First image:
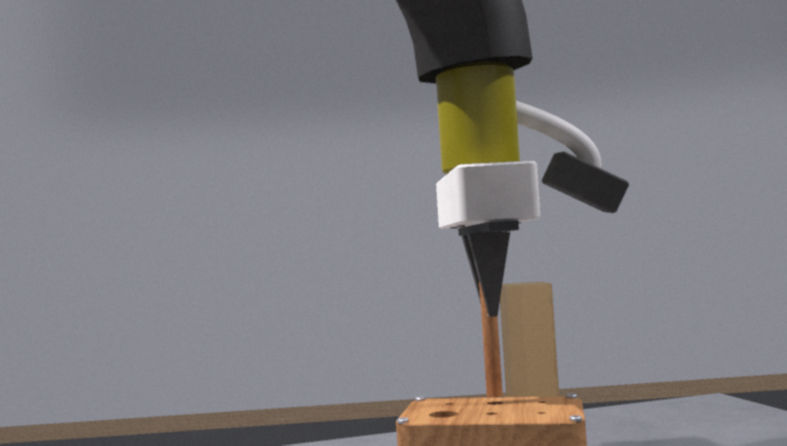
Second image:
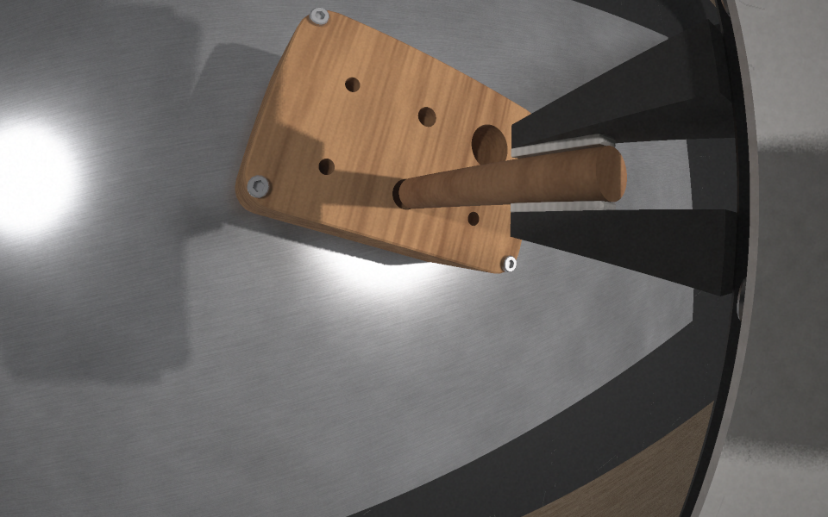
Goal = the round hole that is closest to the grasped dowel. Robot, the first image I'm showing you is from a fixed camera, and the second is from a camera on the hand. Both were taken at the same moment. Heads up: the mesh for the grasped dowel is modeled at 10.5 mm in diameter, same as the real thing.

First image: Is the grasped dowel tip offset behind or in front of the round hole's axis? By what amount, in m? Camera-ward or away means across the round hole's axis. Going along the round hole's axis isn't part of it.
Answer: 0.0001 m in front

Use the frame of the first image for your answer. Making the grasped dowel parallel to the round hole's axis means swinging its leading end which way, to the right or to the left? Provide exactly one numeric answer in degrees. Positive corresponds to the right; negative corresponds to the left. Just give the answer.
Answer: 0

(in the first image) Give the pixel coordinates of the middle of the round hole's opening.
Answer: (495, 403)

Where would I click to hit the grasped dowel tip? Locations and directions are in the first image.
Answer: (494, 395)

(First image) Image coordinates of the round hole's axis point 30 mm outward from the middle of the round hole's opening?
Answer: (492, 356)

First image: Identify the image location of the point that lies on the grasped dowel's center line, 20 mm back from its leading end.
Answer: (492, 364)

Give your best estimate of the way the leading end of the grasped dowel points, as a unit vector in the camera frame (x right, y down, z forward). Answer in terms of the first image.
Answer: [0.06, 1.00, -0.03]

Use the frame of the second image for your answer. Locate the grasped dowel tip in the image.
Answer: (413, 193)

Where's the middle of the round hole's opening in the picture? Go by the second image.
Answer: (406, 194)

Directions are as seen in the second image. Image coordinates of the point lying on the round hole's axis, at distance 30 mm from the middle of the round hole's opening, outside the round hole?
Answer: (454, 188)

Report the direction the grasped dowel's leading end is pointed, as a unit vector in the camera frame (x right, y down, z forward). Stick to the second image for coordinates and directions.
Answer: [-0.47, -0.08, 0.88]

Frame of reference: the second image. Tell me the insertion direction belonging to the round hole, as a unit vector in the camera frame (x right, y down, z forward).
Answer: [-0.47, -0.09, 0.88]

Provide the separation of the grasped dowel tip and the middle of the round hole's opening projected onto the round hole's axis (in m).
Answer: 0.0048

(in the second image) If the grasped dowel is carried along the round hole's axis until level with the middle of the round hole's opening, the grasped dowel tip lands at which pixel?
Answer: (406, 194)

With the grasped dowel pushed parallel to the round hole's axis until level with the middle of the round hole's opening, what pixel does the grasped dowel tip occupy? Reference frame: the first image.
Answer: (495, 403)
